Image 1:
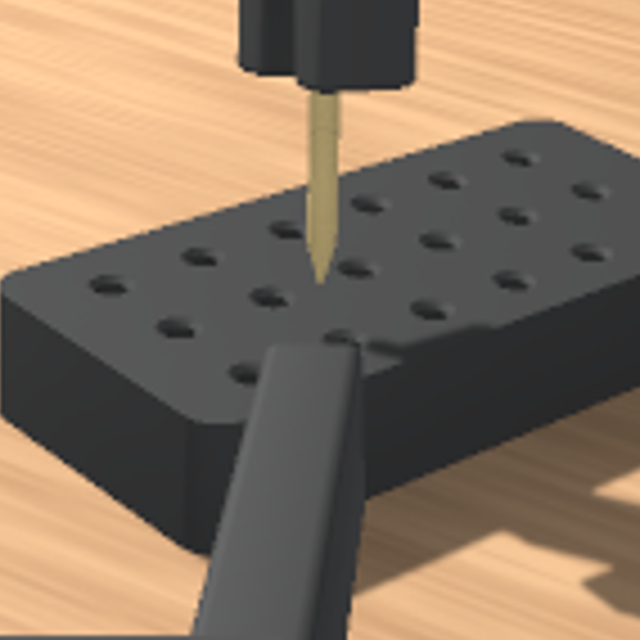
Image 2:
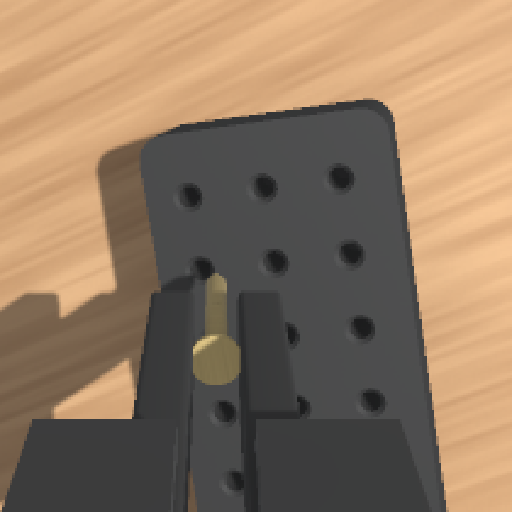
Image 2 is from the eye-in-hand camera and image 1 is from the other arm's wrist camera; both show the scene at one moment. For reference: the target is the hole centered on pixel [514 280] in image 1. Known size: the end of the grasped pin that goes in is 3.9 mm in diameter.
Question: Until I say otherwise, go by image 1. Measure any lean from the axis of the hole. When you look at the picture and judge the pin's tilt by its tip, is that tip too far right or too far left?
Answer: The tip is too far right.
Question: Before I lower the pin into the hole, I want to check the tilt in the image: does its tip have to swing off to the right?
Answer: No
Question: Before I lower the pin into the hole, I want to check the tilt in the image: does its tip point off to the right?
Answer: Yes
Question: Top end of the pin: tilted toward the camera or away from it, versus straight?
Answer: Away
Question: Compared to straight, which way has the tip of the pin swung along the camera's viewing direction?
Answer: Toward the camera
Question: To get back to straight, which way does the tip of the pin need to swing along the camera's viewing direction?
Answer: Away from the camera
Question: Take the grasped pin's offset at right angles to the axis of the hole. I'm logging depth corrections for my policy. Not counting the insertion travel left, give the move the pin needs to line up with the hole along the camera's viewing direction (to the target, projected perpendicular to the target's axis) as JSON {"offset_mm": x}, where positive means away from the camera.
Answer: {"offset_mm": 17.5}
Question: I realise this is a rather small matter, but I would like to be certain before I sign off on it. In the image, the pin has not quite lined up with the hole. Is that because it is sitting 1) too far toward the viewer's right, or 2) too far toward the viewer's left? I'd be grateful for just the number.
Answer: 2
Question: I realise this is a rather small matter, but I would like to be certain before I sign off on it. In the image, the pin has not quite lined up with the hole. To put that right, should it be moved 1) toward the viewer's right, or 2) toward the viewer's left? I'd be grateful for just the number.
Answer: 1
